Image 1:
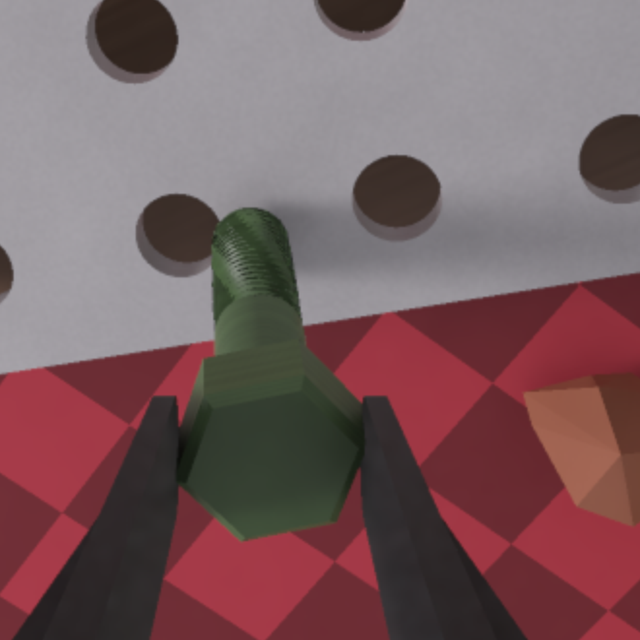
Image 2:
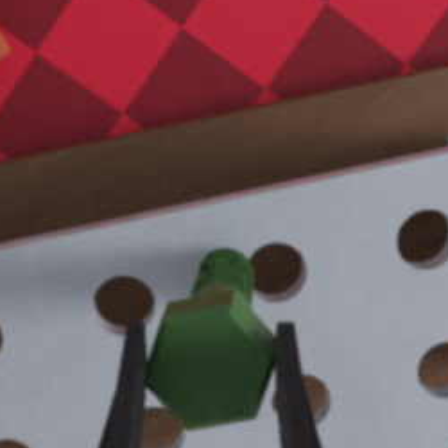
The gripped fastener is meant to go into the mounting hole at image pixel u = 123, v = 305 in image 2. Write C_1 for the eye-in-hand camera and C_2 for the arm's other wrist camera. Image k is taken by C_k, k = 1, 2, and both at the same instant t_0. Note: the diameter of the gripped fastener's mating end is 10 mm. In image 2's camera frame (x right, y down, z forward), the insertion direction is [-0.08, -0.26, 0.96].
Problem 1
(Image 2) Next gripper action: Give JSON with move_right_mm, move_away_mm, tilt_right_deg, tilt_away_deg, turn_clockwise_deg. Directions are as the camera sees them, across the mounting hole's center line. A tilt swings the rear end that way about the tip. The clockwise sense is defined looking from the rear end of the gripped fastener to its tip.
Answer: {"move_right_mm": -19.0, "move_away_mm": 3.4, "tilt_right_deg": 7, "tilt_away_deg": 3, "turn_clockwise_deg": 0}
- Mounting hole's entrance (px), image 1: [397, 198]
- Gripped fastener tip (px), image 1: [250, 242]
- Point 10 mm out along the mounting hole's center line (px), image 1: [397, 223]
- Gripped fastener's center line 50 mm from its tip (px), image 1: [268, 432]
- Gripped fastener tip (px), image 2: [226, 273]
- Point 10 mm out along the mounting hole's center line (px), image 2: [123, 322]
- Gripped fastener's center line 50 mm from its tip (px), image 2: [211, 356]
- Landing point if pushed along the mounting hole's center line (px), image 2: [225, 272]
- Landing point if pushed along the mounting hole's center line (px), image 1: [250, 239]
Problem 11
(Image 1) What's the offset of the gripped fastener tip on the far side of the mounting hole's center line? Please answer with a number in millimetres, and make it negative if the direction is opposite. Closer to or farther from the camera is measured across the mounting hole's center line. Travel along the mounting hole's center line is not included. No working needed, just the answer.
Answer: +8
